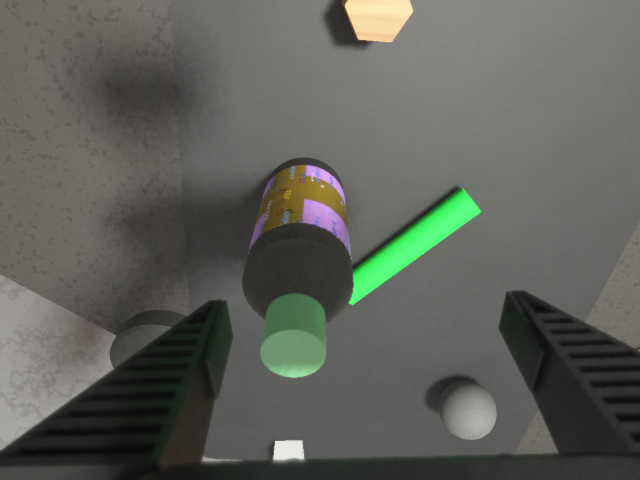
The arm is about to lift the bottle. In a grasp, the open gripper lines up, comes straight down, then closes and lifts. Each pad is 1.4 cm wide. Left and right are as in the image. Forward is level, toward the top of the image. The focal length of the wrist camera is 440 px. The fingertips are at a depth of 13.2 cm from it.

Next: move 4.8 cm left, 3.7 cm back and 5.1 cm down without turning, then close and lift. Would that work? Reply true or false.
false

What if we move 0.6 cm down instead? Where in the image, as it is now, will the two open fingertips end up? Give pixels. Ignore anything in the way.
(233, 305) and (494, 297)

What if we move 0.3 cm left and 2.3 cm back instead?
(230, 372) and (478, 365)

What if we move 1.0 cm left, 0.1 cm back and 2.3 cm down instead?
(214, 275) and (449, 267)

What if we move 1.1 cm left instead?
(194, 318) and (465, 310)

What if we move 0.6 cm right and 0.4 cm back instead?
(250, 328) and (517, 320)

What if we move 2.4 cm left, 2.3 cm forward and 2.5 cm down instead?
(160, 213) and (412, 204)

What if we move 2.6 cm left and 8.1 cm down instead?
(204, 201) and (381, 194)
